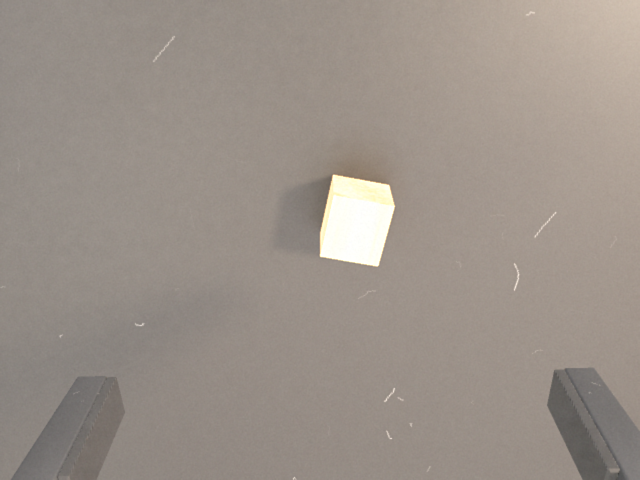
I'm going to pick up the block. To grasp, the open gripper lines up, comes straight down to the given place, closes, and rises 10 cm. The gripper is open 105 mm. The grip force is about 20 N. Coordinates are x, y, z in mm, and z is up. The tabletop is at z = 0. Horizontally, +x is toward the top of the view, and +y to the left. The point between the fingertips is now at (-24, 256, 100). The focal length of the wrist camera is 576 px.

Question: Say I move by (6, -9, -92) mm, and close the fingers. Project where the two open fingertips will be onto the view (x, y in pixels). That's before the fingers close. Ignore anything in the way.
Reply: (216, 214) and (491, 208)

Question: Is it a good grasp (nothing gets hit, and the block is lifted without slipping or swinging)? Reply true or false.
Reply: true
